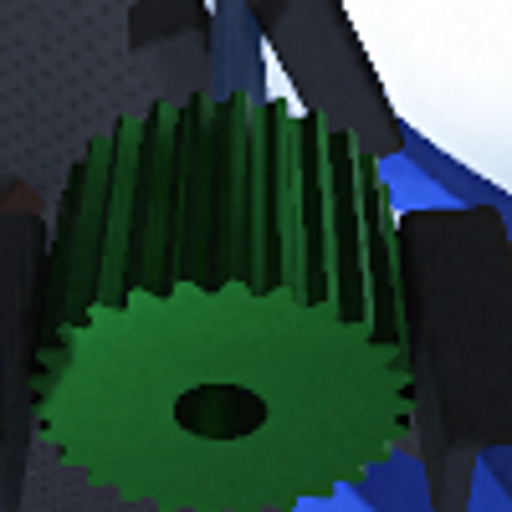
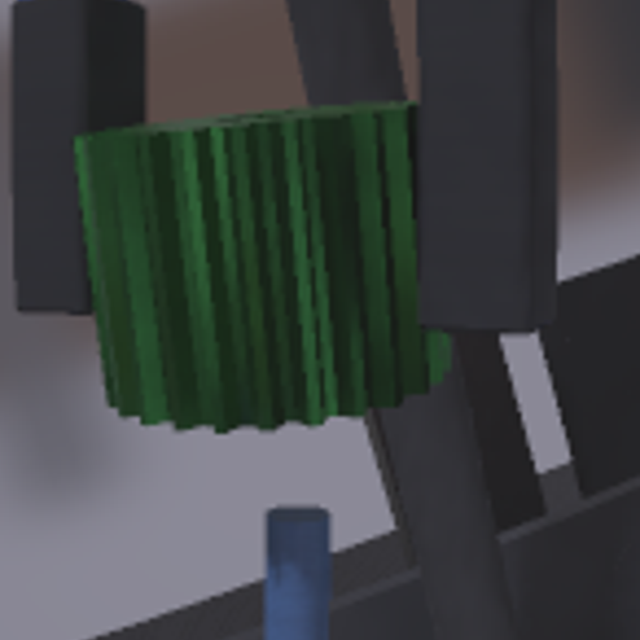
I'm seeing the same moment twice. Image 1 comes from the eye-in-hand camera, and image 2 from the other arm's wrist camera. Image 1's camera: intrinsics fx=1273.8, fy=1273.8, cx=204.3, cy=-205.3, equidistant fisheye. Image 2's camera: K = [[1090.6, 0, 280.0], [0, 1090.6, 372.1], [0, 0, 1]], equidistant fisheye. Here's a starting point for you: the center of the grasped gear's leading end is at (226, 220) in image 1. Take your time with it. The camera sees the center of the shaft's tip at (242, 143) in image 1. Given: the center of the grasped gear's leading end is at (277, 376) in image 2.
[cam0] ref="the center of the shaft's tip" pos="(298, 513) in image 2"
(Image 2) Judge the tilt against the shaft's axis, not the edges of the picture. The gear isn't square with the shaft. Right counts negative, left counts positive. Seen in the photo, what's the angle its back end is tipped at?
5°

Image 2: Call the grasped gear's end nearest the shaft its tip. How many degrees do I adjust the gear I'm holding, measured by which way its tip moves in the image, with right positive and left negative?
-5°

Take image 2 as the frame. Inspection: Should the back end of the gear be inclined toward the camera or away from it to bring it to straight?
The back end should be inclined 8° away from the camera.

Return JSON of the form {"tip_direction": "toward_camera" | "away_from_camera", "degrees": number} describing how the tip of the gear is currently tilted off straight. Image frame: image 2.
{"tip_direction": "away_from_camera", "degrees": 8}
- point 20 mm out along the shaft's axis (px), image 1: (246, 254)
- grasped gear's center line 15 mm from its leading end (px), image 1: (222, 338)
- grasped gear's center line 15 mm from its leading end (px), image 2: (260, 211)
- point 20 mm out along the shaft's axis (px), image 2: (299, 296)
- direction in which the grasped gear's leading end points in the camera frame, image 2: [0.09, 0.96, 0.27]
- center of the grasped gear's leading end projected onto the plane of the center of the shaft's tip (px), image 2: (276, 514)
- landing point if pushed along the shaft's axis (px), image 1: (225, 152)

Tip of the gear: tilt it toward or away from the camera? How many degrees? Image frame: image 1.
Away, 9°

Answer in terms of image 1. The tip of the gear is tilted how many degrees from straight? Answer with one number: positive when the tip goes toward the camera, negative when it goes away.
+9°
